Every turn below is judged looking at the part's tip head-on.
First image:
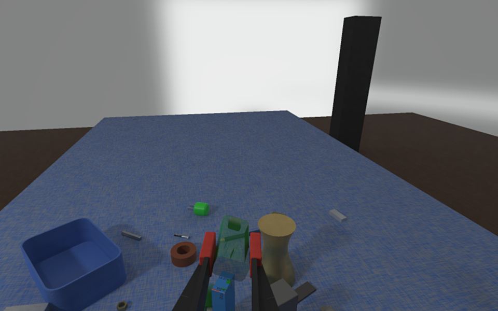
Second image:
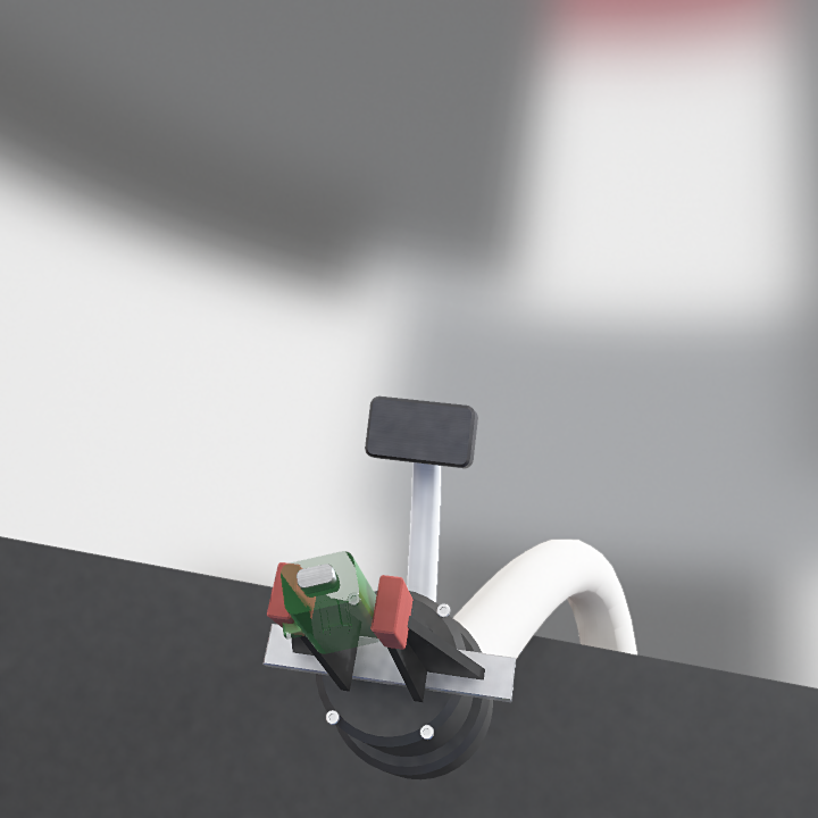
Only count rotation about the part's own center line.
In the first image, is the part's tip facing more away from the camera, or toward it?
away

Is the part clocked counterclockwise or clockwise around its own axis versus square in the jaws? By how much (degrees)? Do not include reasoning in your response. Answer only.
20° counterclockwise

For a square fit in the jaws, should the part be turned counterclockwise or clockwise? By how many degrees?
20° clockwise

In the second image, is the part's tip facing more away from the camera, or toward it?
toward
